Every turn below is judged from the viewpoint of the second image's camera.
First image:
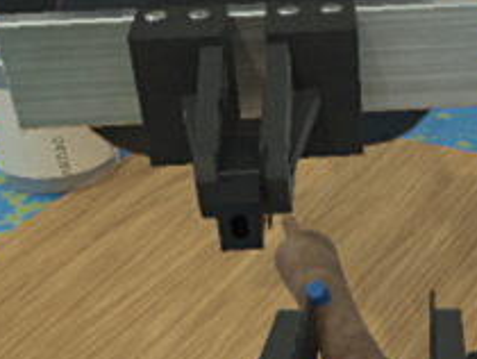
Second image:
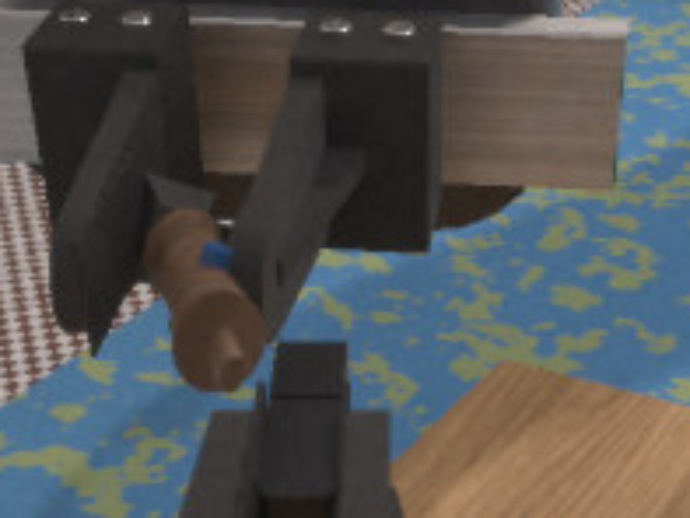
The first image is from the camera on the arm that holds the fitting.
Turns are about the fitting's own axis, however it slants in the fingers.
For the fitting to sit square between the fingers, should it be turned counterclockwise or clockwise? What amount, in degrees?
20 degrees counterclockwise

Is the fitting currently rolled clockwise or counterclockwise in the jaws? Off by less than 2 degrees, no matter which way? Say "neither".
Clockwise
